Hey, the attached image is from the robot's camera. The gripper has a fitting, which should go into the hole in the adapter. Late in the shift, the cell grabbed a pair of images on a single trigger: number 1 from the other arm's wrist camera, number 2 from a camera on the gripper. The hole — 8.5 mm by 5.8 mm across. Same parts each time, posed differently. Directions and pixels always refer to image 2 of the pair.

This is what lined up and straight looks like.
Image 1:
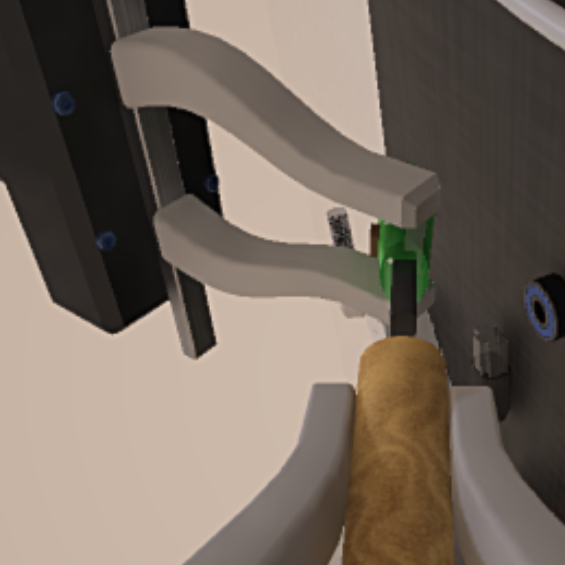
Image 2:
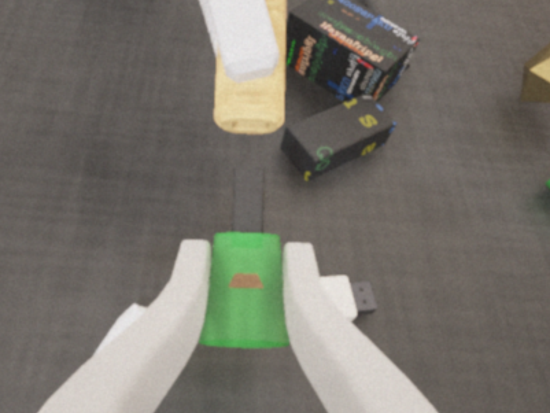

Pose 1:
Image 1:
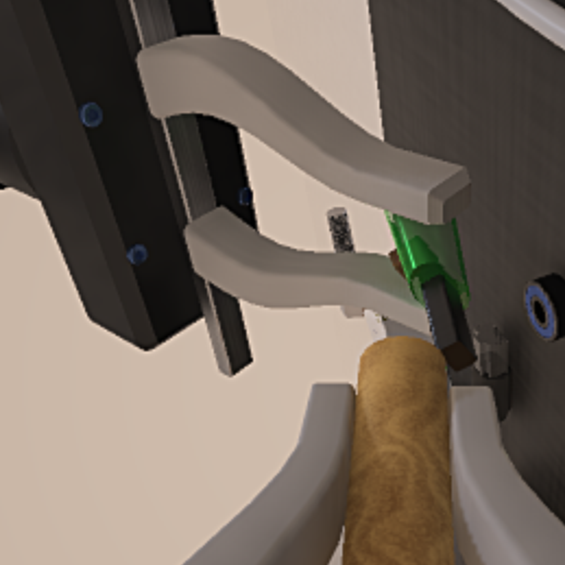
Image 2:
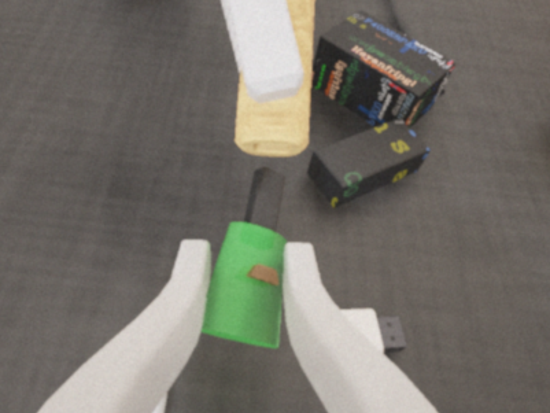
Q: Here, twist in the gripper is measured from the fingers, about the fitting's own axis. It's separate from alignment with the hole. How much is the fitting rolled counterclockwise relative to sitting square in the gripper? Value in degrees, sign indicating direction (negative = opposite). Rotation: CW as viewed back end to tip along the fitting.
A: -32
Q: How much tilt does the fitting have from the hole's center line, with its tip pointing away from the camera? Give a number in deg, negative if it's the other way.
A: 9
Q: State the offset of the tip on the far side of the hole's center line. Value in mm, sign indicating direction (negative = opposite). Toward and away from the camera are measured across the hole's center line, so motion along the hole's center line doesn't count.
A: 9.3
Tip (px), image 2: (270, 173)
